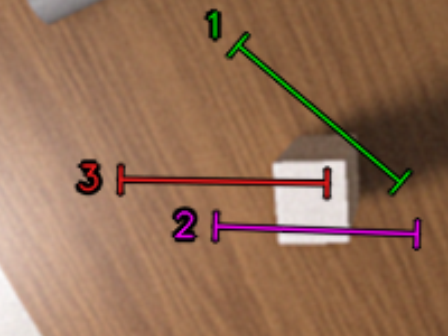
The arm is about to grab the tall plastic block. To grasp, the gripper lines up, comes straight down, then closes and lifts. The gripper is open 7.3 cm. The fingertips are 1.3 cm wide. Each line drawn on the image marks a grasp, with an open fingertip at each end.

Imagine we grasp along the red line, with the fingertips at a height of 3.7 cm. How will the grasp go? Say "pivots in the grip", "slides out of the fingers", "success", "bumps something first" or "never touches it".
bumps something first
